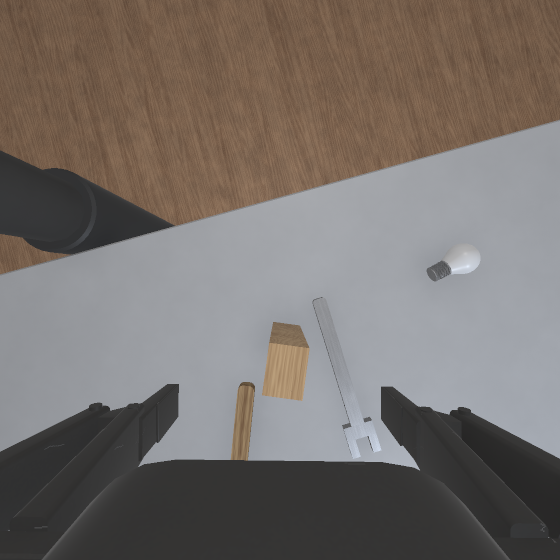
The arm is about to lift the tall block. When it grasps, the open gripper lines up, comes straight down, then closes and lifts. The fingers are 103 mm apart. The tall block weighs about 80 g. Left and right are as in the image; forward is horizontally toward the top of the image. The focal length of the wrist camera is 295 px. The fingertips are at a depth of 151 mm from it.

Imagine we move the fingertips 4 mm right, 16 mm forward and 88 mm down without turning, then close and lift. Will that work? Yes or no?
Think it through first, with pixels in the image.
Open fingertips: (221, 335) and (348, 337)
Their height above the table: 91 mm
Way in: clear.
The fingers overlap it by 21 mm from their tips.
Width at the pads: 30 mm
Once gripped, the pads press on it head-on.
Weight: about 80 g
Center of mass: (284, 353), 18 mm horizontally from the middle of where it's gripped
The pads can hold that.
Answer: Yes

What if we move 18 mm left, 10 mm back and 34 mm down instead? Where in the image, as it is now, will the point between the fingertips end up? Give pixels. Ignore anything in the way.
(251, 395)

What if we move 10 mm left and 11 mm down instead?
(262, 393)

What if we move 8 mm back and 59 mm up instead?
(278, 504)

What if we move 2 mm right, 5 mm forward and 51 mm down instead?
(282, 363)
